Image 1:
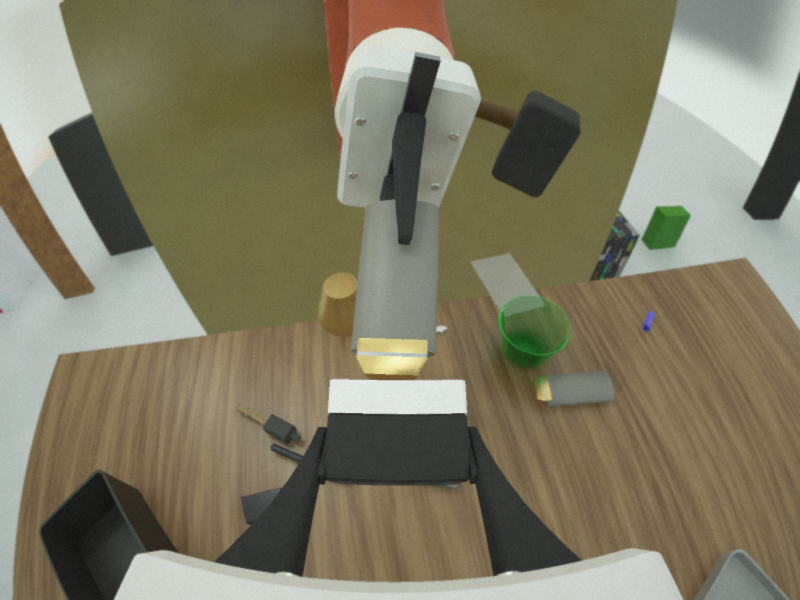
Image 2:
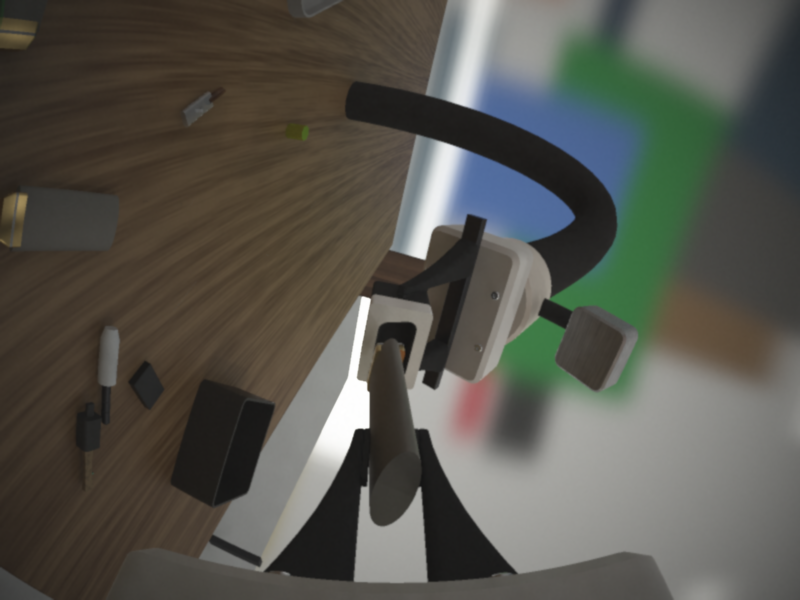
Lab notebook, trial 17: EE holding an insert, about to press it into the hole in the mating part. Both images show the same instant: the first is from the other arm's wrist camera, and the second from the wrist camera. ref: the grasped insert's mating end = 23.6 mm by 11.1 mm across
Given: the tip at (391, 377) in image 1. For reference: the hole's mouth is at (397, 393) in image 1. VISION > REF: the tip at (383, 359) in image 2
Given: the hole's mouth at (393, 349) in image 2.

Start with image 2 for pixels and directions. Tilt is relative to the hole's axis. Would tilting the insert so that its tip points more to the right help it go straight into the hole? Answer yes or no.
yes
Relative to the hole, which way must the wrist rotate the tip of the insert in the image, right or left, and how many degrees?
Right, 3 degrees
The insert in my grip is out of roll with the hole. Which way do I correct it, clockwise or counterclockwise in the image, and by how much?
Counterclockwise, by 3°.
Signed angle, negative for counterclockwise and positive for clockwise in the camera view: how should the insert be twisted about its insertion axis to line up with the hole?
-3°
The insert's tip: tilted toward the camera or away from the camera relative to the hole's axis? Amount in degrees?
away, 2°
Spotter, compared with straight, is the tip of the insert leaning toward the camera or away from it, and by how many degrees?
Away from the camera, 2°
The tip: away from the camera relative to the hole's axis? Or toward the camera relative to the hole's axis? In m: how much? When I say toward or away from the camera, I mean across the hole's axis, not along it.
away, 0.0016 m
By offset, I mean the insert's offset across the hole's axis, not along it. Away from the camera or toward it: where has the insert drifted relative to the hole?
Away from it
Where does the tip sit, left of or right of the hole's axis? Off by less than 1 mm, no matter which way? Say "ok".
left
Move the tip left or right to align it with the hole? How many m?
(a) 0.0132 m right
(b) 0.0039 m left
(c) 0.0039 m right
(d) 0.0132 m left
c
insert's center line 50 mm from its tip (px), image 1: (399, 252)
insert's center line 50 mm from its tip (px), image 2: (389, 437)
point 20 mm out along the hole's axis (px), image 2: (392, 374)
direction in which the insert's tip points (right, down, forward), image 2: [-0.08, -0.34, 0.94]
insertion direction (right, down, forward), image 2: [-0.01, -0.37, 0.93]
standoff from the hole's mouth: 0.0064 m
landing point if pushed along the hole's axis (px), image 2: (383, 352)
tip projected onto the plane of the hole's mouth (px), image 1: (391, 396)
